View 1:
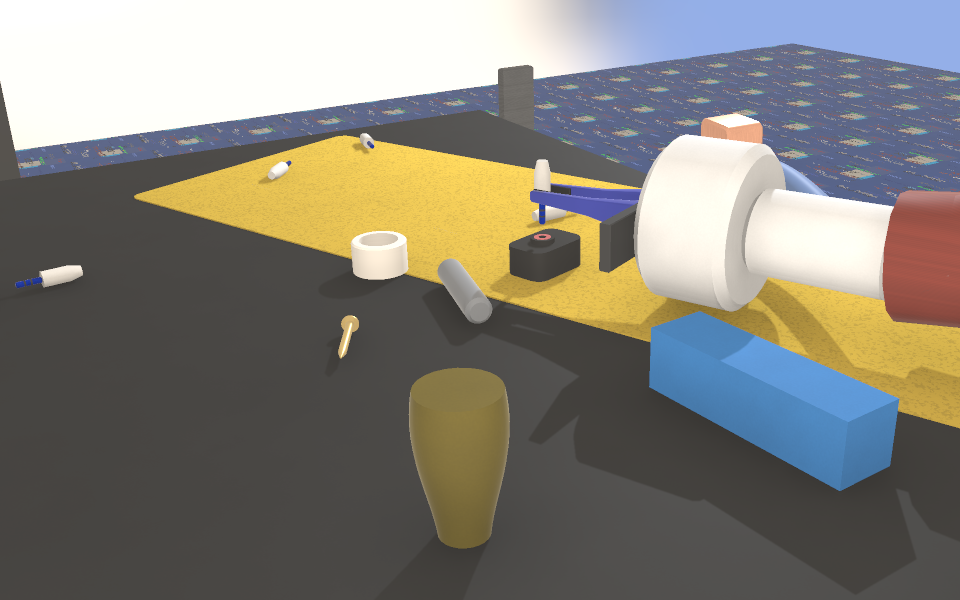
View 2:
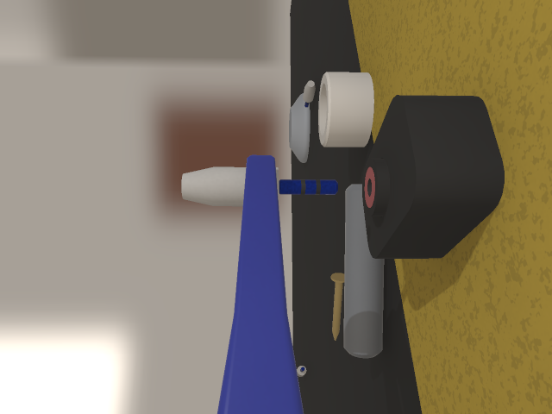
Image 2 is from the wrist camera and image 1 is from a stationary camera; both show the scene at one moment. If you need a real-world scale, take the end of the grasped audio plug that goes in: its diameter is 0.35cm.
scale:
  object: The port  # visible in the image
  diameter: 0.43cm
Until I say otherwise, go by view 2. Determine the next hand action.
It's lined up and straight, so guide it straight in.
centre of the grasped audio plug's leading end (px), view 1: (542,223)
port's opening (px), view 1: (542,236)
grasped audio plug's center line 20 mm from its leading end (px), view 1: (542,189)
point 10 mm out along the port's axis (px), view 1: (542,219)
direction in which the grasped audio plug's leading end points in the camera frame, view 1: [0.02, 0.92, 0.38]
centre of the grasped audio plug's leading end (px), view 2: (337,187)
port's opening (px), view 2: (369,187)
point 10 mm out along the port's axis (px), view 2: (327,187)
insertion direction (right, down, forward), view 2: [1.00, 0.00, 0.04]
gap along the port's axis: 7.7 mm
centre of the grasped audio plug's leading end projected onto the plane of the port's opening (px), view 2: (369,187)
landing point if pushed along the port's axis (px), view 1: (542,236)
